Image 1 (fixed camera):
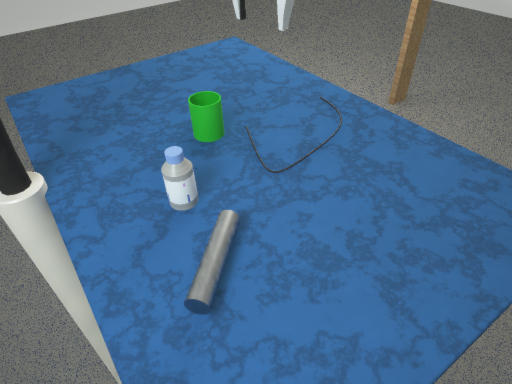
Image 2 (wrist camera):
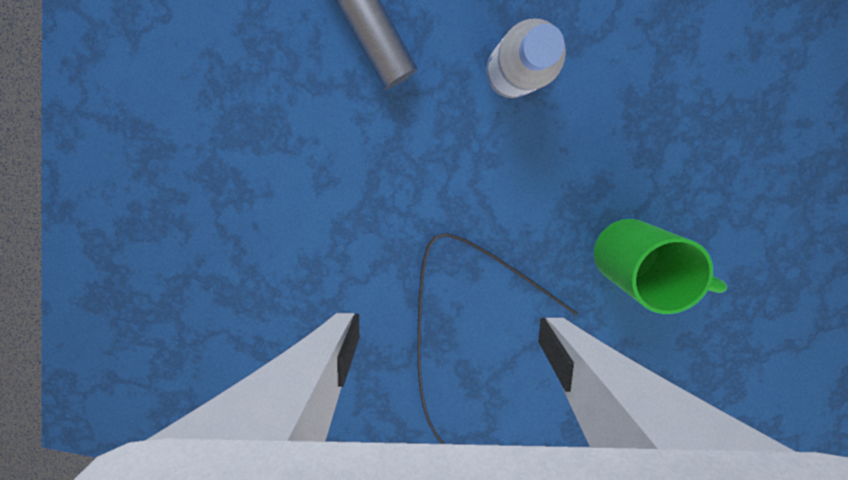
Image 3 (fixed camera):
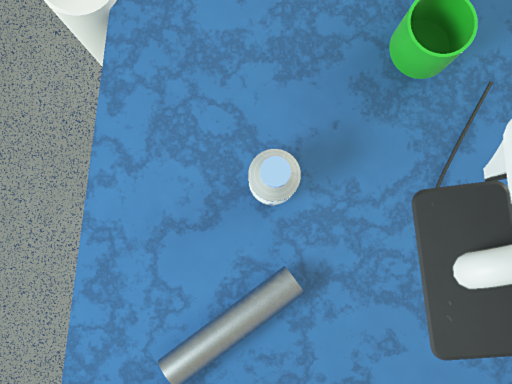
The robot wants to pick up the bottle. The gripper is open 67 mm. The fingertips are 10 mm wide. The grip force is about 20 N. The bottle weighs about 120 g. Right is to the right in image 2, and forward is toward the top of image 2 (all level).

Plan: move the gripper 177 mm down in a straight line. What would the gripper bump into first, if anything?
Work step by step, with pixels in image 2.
Path of the gripper's tip: (449, 327) to (437, 227)
Height above the table: 277 mm to 99 mm
Nothing is in the way.
Answer: Nothing
